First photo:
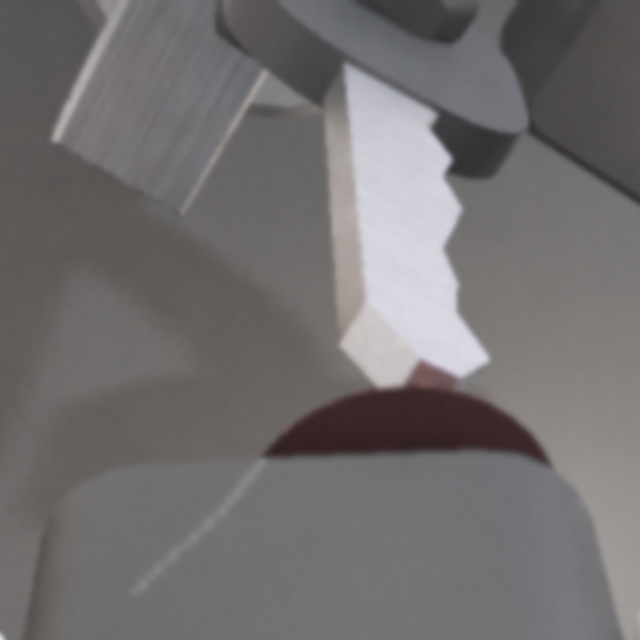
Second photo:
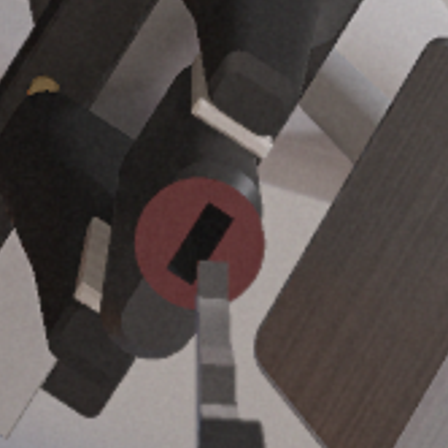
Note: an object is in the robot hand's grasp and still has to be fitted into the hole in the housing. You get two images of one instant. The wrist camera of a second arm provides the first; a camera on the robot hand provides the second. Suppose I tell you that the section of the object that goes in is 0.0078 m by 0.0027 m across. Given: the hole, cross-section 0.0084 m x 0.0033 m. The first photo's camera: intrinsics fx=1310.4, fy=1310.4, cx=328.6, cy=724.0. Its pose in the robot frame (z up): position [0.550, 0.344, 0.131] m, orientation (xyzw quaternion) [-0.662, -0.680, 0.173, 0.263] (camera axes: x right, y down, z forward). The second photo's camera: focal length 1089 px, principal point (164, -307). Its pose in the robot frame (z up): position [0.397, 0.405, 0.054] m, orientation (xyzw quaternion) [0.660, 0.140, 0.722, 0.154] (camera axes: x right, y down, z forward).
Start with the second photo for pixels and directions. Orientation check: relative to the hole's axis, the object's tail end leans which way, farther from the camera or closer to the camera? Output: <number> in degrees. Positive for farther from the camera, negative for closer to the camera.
0
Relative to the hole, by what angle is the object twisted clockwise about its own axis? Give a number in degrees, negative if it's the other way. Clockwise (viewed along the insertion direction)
-29
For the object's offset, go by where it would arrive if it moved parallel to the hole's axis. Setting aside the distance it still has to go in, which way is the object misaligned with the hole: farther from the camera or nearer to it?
Nearer
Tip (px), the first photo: (426, 389)
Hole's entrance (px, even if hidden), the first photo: (400, 523)
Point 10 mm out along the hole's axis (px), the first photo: (386, 392)
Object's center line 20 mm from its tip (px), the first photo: (399, 196)
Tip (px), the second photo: (211, 278)
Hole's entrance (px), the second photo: (200, 243)
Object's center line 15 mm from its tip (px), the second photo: (214, 374)
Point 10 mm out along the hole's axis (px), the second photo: (201, 295)
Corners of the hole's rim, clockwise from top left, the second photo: (208, 201), (234, 218), (191, 286), (165, 268)
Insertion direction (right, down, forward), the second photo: [0.02, 0.01, 1.00]
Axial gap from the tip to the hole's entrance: 10.3 mm
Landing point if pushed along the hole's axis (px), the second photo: (209, 227)
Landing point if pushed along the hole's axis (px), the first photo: (445, 523)
